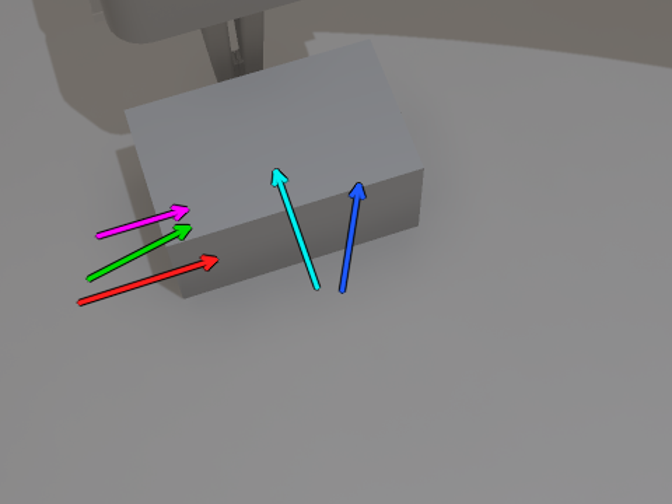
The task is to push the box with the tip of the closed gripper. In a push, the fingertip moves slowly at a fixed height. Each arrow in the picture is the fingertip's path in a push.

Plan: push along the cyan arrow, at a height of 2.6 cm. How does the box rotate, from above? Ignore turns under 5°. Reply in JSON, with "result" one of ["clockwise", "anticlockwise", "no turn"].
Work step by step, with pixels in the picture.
The push goes from (317, 287) to (276, 171).
In the picture, it goes mostly up.
The center of mass is at (276, 169).
The push's line passes through the center of mass.
Pushing up, through the center of mass, slides it with almost no turn.
Answer: {"result": "no turn"}
